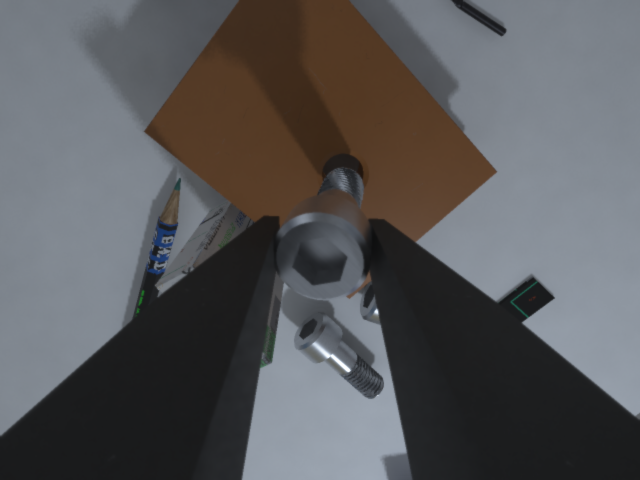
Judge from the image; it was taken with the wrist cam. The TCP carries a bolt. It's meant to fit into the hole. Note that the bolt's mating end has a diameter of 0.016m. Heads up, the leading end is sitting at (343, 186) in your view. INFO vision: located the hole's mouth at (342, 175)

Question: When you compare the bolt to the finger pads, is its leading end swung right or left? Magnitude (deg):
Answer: 9° right

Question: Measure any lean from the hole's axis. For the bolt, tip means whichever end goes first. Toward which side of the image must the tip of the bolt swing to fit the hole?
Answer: Left

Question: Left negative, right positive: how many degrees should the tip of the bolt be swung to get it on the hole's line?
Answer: -10°

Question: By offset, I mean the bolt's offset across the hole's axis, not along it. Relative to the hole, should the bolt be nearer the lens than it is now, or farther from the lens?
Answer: Nearer

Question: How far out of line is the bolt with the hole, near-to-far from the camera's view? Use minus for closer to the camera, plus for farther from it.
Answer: +2 mm

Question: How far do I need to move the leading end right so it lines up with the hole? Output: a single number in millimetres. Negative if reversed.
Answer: 1

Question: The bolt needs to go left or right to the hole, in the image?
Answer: Right

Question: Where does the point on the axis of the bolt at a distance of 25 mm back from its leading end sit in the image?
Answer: (335, 210)

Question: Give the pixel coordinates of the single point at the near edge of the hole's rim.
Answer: (338, 154)

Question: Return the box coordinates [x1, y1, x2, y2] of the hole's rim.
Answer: [322, 154, 363, 195]

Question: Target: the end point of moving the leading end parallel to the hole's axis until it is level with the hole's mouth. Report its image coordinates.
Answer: (342, 181)
